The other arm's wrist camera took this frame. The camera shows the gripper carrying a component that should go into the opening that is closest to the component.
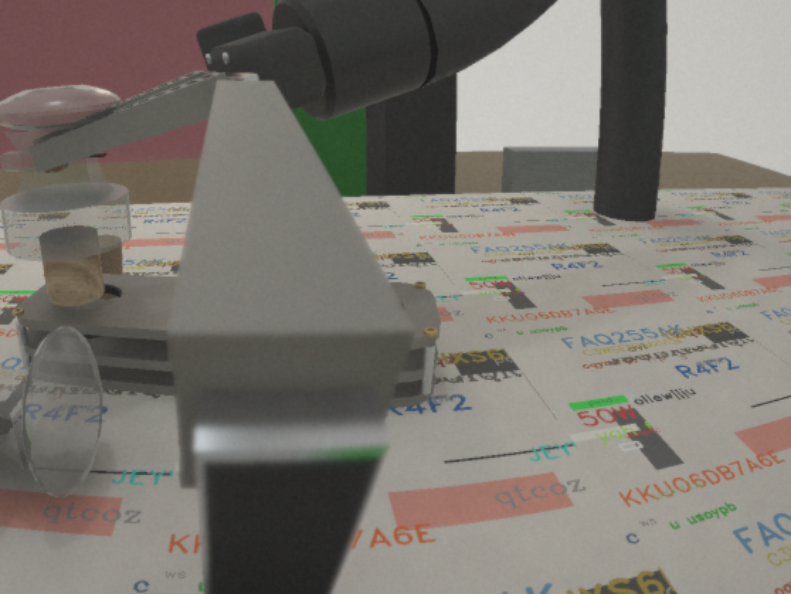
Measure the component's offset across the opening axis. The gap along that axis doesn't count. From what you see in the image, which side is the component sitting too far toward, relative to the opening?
The left
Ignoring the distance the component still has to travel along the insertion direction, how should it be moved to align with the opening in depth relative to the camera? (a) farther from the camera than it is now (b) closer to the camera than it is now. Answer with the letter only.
a
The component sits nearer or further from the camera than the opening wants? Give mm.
Nearer, 6 mm.
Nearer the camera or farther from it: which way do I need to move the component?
Farther from it.
